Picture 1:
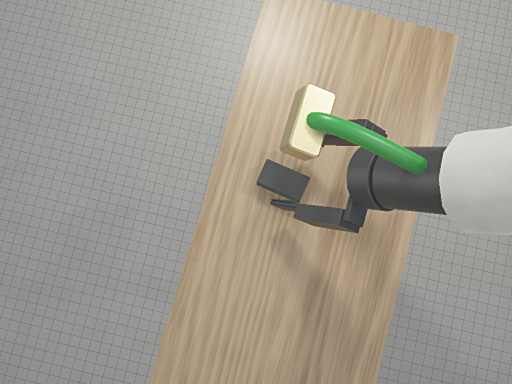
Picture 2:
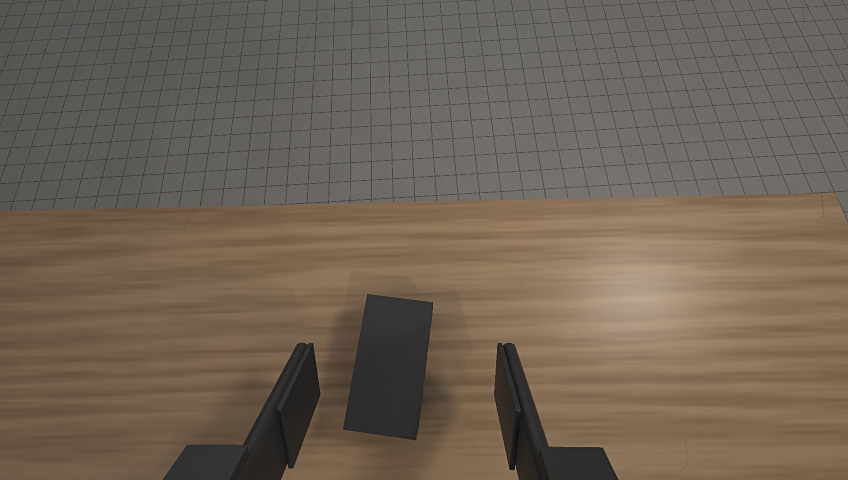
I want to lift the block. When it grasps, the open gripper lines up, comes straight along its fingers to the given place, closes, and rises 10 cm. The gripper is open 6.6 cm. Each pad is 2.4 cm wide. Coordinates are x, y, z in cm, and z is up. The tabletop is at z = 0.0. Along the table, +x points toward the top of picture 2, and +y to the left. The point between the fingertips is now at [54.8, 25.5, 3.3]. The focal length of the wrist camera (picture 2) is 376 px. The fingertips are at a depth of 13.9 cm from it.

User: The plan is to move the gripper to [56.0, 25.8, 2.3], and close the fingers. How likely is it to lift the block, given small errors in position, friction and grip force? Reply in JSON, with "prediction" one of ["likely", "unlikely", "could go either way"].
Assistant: {"prediction": "likely"}

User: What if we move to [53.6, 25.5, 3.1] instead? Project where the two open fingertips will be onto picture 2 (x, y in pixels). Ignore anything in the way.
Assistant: [315, 404] and [496, 405]
